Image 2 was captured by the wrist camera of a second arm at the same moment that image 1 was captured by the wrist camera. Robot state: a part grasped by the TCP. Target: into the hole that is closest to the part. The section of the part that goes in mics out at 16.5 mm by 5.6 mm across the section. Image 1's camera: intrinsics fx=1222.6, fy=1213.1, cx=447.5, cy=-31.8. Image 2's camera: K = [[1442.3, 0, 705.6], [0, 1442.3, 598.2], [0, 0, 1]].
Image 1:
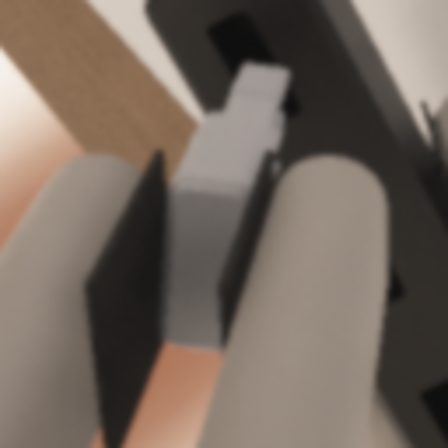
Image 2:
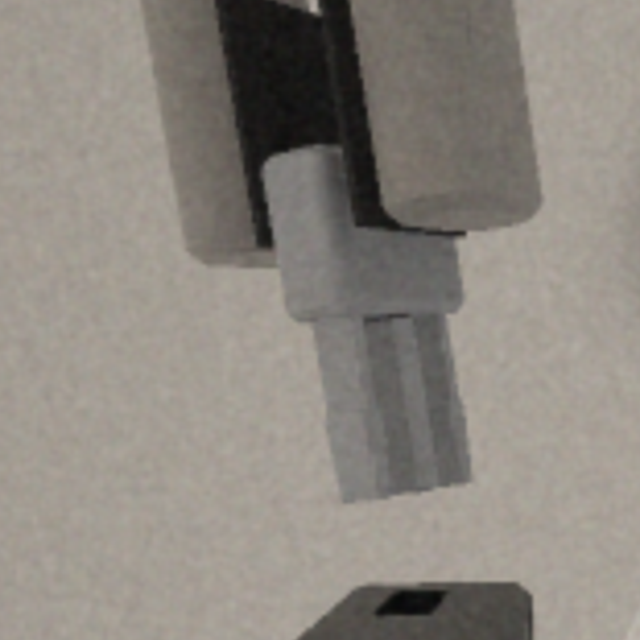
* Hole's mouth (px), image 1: (254, 70)
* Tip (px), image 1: (261, 119)
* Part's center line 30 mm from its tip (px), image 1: (212, 247)
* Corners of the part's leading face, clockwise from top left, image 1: (244, 63), (288, 69), (277, 173), (234, 167)
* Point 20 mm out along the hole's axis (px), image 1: (245, 134)
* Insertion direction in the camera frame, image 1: [-0.10, -0.31, 0.95]
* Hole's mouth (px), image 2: (412, 602)
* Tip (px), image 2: (409, 493)
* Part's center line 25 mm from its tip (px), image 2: (370, 252)
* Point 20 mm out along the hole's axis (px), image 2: (403, 416)
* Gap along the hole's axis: 12.0 mm
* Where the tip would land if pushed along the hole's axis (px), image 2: (414, 605)
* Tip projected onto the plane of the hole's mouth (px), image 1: (265, 81)
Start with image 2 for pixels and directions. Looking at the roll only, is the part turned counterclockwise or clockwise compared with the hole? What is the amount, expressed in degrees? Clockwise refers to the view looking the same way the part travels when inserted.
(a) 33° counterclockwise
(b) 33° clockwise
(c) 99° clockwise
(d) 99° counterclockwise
b
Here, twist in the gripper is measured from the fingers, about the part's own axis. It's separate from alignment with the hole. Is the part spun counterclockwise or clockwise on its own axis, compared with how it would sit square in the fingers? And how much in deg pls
Clockwise, 8°
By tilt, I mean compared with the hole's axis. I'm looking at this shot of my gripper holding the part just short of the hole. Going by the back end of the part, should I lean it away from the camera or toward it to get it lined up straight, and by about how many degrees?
Toward the camera, 3°
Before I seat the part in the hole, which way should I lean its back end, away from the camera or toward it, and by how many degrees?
Toward the camera, by 3 degrees.
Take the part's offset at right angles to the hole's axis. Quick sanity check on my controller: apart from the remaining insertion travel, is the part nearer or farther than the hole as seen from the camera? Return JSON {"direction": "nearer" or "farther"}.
{"direction": "nearer"}
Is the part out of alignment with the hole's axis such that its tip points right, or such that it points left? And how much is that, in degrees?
Right, 6°
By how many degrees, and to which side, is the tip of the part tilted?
6° to the right
